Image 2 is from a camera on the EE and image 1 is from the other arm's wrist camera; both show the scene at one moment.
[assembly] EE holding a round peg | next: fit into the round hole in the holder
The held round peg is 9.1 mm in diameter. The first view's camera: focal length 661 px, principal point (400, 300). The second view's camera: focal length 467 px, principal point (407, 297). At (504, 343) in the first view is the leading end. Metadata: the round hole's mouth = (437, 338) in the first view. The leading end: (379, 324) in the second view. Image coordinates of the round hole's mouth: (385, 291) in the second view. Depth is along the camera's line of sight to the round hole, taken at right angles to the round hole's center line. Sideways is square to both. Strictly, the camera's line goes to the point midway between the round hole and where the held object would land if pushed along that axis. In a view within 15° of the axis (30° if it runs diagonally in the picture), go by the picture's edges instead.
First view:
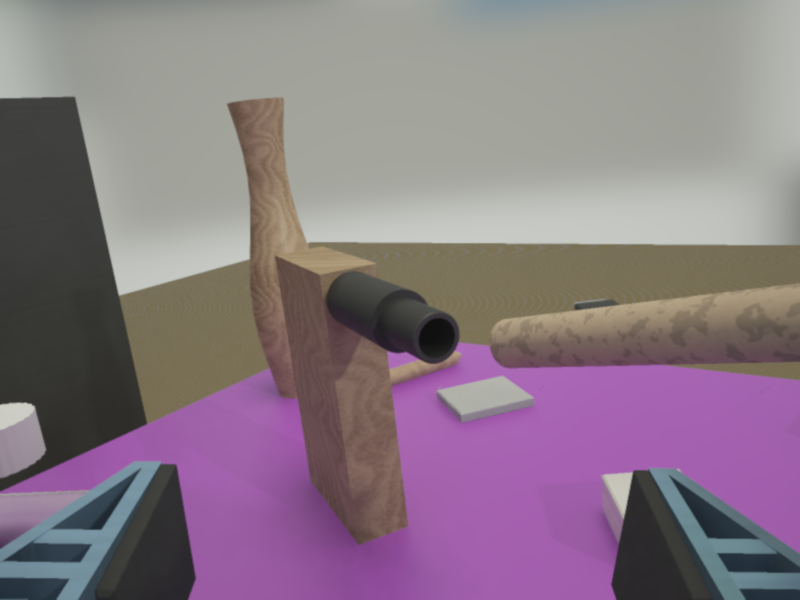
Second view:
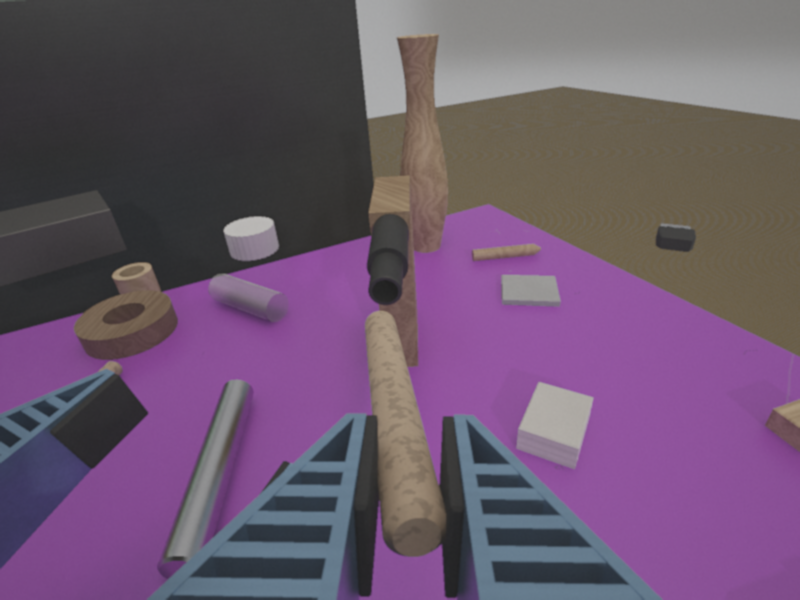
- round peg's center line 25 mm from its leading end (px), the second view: (386, 359)
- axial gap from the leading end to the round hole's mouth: 2.7 cm
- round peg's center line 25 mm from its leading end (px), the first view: (609, 336)

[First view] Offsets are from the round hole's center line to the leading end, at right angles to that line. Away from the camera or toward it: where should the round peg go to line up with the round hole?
Away from it

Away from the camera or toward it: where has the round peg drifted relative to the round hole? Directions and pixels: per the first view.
Toward it
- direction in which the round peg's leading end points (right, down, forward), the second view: [-0.12, -0.29, 0.95]
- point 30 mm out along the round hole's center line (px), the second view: (380, 344)

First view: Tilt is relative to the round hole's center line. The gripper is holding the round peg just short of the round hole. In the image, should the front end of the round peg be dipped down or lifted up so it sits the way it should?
up

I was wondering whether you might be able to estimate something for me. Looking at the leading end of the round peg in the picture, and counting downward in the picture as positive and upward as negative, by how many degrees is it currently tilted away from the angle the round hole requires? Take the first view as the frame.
+16.5°
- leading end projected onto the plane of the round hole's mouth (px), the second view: (384, 278)
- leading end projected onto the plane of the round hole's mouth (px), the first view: (435, 315)

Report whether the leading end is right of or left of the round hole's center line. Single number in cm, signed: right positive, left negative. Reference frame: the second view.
-0.1
